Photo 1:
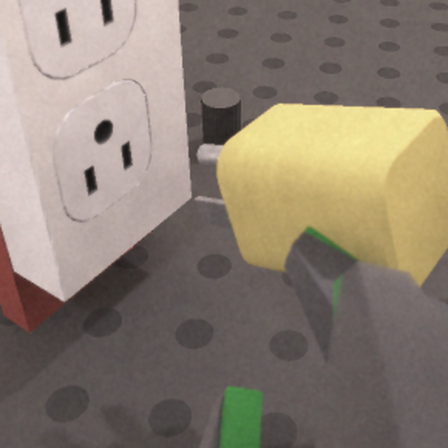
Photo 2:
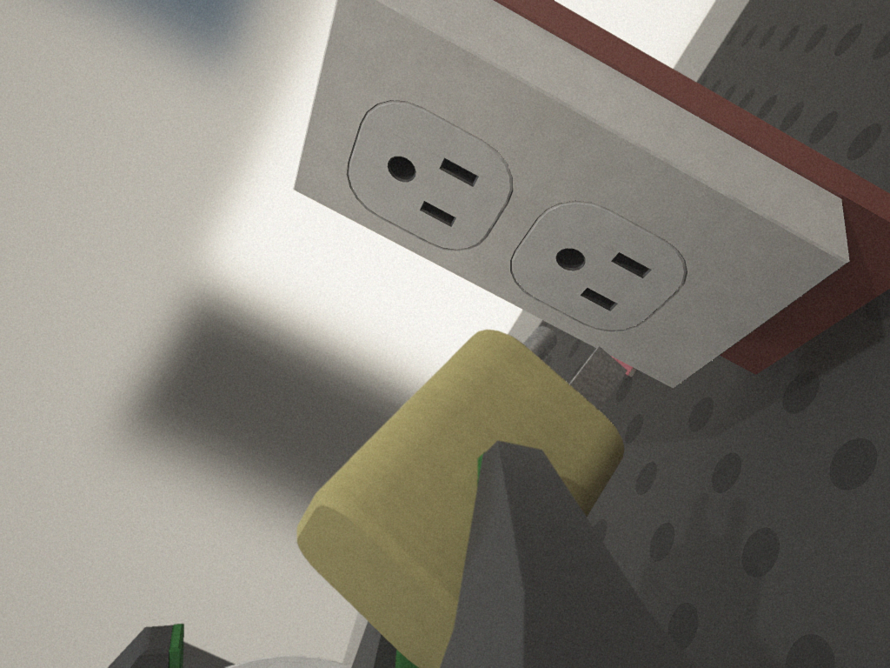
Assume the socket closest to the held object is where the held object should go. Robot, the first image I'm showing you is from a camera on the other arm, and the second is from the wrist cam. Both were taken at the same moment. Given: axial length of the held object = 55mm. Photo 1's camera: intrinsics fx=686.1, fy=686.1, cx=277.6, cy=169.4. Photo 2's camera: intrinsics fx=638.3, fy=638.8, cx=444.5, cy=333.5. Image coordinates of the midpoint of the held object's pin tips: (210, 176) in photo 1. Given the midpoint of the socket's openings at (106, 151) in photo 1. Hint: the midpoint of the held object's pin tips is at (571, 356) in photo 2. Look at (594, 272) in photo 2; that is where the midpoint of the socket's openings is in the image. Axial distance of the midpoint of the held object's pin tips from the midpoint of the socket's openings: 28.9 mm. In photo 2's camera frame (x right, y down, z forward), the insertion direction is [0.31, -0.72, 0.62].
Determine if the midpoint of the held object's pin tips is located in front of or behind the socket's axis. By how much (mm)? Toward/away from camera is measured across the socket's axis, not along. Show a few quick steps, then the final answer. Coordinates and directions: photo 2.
Photo 2: leading end at (571, 356), socket at (594, 272)
Photo 1: leading end at (210, 176), socket at (106, 151)
Let g be the gap along the axis, d the offset away from photo 2's camera, and s the offset to the right in photo 2
s ≈ -0.4 mm
In photo 2 it looks 15.8 mm out along the axis: 0.68 g + 0.74 d = 15.8
In photo 1 it looks 23.6 mm out along the axis: 0.78 g - 0.23 d + 0.58 s = 23.6
Solving: g = 29.0 mm, d = -5.3 mm
So: in front, 5.3 mm
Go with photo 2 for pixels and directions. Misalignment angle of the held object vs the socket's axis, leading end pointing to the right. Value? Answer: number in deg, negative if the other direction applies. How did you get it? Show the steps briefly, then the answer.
Leading end at (571, 356)
50 mm back along its center line: (402, 568)
If it were straight, that would be at (503, 634)
The difference has a component of 111.8 px to the left
At about 7.42 px/mm, that's 111.8 / 7.42 = 15.1 mm
Its tail end leans asin(15.1 / 50) = 18° that way, so its leading end points to the right
So: +18
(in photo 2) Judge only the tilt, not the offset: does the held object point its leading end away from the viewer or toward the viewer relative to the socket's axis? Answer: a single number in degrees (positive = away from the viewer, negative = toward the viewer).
+6
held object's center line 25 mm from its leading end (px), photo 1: (296, 187)
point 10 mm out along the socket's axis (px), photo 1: (136, 165)
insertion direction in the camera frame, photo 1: [-0.84, -0.35, 0.43]
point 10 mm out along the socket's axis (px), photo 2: (586, 304)
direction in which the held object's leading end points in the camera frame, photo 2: [0.58, -0.56, 0.60]
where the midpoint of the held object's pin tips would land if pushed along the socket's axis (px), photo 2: (596, 254)
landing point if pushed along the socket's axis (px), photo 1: (118, 135)
